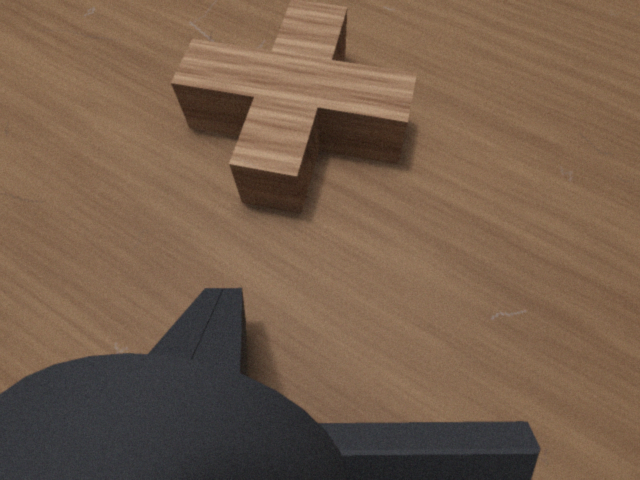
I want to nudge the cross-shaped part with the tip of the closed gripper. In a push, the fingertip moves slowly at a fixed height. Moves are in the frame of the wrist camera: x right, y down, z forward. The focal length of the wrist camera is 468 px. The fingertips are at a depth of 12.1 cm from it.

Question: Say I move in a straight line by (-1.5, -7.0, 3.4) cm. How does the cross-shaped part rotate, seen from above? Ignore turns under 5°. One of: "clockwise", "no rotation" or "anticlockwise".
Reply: clockwise

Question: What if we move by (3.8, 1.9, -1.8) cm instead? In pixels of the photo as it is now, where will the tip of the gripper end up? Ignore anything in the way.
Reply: (383, 402)

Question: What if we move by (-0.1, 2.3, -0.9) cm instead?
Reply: (214, 405)
